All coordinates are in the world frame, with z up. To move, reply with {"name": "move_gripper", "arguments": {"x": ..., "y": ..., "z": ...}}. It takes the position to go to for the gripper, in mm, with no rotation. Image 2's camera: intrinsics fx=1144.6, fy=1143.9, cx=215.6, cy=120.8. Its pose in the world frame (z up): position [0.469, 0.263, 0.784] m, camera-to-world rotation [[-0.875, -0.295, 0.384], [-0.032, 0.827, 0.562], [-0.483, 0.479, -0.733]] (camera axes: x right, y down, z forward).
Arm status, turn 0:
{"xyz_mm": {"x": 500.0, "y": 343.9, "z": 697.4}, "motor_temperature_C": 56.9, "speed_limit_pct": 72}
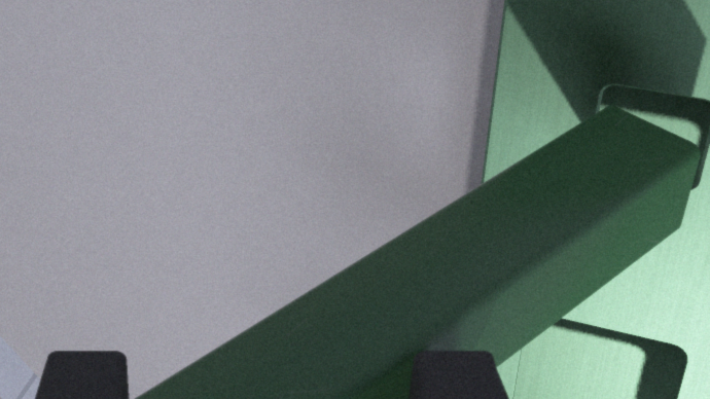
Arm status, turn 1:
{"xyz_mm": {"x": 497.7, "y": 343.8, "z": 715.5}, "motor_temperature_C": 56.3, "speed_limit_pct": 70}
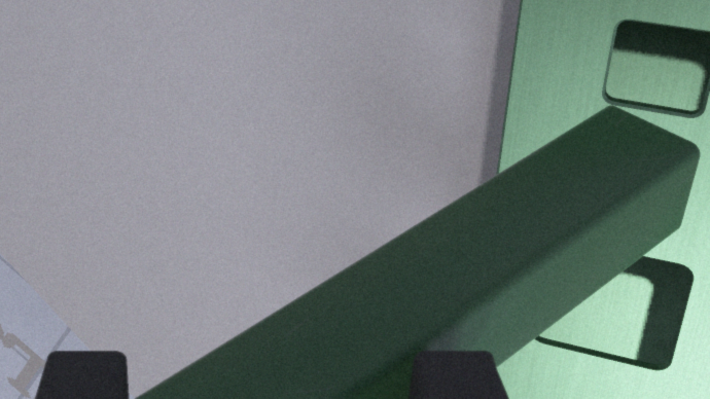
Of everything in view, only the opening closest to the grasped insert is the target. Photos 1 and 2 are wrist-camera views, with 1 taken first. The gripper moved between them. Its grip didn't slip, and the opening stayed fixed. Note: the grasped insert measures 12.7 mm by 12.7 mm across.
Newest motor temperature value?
56.3 C
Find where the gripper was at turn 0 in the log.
{"x": 500.0, "y": 343.9, "z": 697.4}
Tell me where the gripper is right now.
{"x": 497.7, "y": 343.8, "z": 715.5}
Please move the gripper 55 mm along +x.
{"name": "move_gripper", "arguments": {"x": 552.7, "y": 343.8, "z": 715.5}}
